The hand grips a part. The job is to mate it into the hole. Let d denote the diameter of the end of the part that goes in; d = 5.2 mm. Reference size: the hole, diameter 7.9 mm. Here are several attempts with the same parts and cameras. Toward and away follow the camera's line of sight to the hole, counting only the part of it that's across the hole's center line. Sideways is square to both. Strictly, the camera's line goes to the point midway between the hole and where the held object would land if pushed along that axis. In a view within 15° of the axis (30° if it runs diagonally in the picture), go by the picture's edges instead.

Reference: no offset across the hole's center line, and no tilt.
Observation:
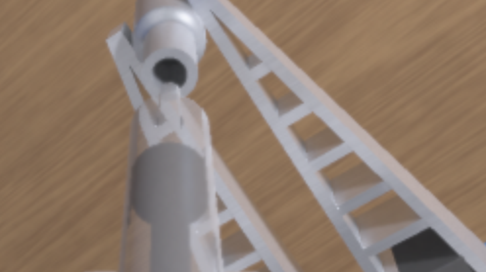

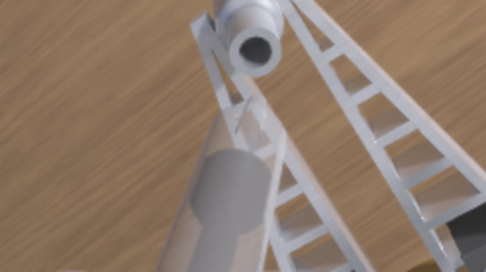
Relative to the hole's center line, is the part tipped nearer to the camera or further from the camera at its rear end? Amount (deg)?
3° nearer
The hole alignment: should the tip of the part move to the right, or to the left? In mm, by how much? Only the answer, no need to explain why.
1.9 mm right
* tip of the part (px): [257, 103]
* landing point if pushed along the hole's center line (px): [247, 54]

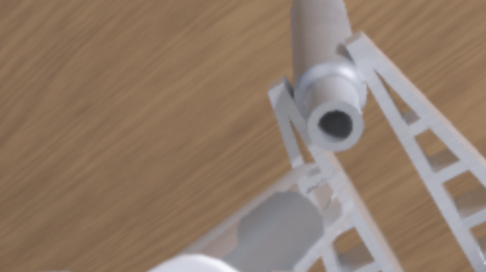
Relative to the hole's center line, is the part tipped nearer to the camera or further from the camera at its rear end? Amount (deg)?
15° nearer
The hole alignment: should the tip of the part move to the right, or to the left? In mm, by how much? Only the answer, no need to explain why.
1.4 mm right
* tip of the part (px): [336, 180]
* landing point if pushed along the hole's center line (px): [332, 147]

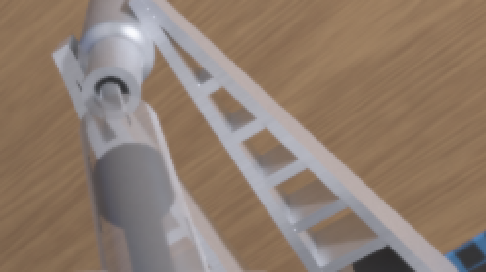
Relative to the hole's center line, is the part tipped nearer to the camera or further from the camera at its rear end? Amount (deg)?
2° nearer
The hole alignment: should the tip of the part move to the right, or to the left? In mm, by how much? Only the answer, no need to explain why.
0.3 mm right
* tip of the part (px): [109, 92]
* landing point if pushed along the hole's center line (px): [110, 88]

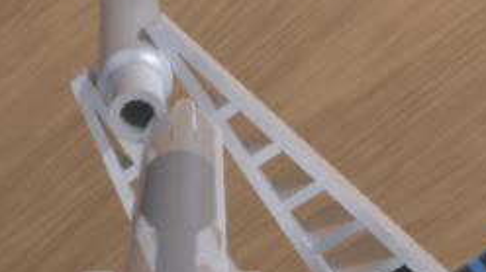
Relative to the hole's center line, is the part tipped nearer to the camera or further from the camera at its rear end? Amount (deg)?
1° nearer
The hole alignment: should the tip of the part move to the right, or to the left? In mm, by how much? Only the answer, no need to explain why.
10.1 mm left
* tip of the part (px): [185, 107]
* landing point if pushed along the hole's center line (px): [184, 106]

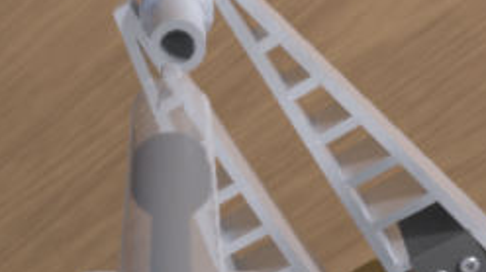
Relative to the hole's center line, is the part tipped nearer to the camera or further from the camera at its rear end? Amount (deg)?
3° further
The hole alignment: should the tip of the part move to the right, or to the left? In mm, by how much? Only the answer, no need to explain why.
1.5 mm right
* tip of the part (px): [170, 71]
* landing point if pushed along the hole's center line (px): [170, 49]

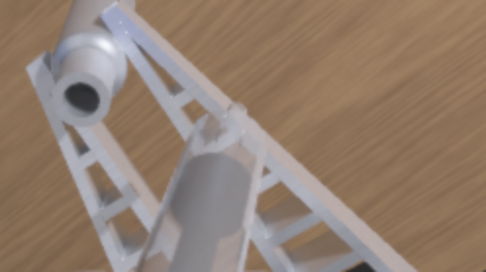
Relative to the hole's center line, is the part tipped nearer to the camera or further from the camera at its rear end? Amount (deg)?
0°
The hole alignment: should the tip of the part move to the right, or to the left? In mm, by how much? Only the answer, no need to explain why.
32.6 mm left
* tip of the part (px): [236, 111]
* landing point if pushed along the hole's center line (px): [236, 107]

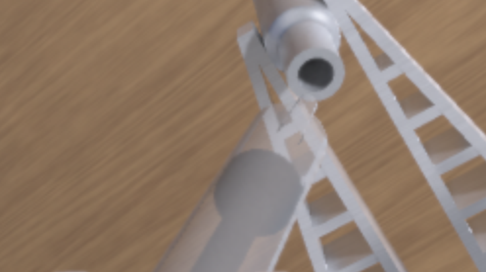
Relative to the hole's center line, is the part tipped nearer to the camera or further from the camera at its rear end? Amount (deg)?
8° nearer
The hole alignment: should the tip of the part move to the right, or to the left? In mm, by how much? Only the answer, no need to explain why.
3.6 mm right
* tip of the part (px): [307, 103]
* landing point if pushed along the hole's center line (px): [299, 80]
